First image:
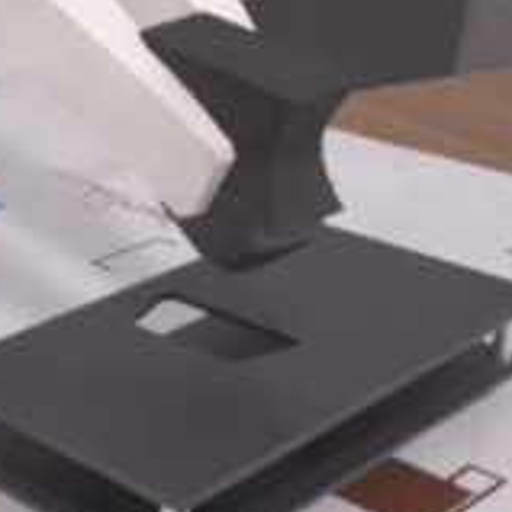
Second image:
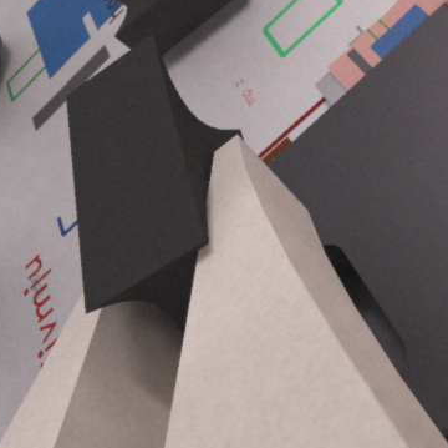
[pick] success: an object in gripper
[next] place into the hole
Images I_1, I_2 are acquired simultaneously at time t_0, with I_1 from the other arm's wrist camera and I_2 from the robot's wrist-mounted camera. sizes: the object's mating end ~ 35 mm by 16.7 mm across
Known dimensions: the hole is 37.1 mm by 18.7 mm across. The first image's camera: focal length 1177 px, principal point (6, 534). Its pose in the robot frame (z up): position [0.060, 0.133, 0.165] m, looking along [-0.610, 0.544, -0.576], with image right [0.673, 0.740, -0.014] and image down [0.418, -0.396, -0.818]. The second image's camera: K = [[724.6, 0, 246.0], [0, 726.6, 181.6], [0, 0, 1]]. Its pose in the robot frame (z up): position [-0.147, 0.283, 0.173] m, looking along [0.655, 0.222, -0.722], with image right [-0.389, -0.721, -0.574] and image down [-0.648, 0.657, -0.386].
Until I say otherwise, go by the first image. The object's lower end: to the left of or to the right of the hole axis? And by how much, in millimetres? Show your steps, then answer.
Leading end at (226, 258), hole at (207, 328)
Gap along the axis ≈ 16.5 mm
Pushed straight in, it lands at (218, 332)
Its miss has a component of 11.8 px to the right
Scale that way ≈ 4.78 px/mm
Offset = 11.8 / 4.78 = 2.5 mm
So: right, 2.5 mm
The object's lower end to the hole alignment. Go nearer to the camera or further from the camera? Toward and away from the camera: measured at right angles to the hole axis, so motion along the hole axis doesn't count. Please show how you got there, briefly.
The first image: leading end at (226, 258), hole at (207, 328)
The second image: leading end at (277, 287), hole at (333, 324)
Let g be the gap along the axis, d the offset away from the first image's camera, and s the offset to the right in the first image
s ≈ 2.5 mm
In the first image it looks 14.2 mm out along the axis: 0.91 g + 0.42 d = 14.2
In the second image it looks -1.4 mm across the axis (down is positive): 0.99 d + 0.15 s = -1.4
Solving: g = 16.4 mm, d = -1.8 mm
So: further
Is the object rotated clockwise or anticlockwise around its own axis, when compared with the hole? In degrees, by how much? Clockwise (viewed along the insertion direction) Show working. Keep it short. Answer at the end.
Across its leading end, its midline runs from (203, 245) to (249, 272)
Matched to the hole, that would run from (200, 246) to (252, 270)
So it's rolled about 8° clockwise
So: clockwise, 8 deg
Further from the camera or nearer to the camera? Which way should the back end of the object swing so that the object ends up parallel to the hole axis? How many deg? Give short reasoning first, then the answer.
If it were straight, the object would be seen about 68° from end-on
It's seen about 60° from end-on
Its back end leans 68 - 60 = 8° nearer to the camera, so its leading end points further from the camera
So: further, 8 deg
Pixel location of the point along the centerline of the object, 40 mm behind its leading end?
(246, 62)
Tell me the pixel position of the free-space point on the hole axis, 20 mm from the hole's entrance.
(215, 238)
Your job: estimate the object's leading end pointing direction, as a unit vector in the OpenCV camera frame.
[0.04, 0.72, 0.69]
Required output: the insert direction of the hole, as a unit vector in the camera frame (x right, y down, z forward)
[0.01, 0.82, 0.58]
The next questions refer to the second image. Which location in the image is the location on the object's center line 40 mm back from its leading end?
(131, 162)
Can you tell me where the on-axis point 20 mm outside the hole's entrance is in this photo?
(274, 295)
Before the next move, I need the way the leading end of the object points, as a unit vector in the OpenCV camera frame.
[0.52, 0.52, 0.68]
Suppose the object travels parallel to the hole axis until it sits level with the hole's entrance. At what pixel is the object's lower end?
(325, 312)
